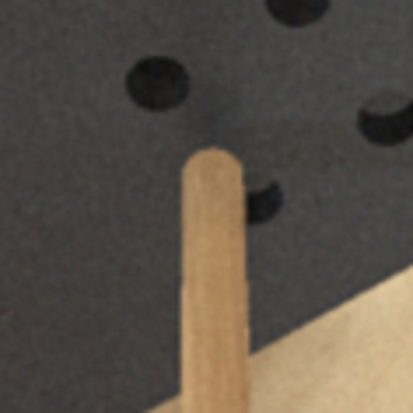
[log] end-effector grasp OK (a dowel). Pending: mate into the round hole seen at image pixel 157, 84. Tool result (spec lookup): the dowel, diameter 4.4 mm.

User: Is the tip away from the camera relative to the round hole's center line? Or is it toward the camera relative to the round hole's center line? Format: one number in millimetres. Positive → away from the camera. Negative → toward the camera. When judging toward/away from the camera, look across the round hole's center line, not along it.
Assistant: 5.3
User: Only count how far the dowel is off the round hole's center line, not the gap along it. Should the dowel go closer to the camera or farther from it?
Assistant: Closer
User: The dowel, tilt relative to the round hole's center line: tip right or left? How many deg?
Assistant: 0°
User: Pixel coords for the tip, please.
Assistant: [212, 172]
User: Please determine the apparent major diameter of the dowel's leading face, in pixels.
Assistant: 58 px
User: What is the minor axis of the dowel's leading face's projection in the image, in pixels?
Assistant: 49 px
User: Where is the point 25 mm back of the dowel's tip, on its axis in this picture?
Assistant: [215, 378]
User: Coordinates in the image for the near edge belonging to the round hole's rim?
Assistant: [157, 55]
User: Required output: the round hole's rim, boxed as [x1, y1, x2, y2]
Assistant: [125, 55, 190, 112]
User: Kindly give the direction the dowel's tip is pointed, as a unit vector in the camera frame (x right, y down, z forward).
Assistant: [0.00, -0.57, 0.82]
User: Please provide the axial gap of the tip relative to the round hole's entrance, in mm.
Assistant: 3.8 mm
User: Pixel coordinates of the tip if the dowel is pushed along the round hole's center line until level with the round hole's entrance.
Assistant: [212, 145]
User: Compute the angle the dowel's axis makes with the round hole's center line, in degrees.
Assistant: 0°
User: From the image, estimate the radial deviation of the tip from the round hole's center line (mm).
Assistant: 6.8 mm
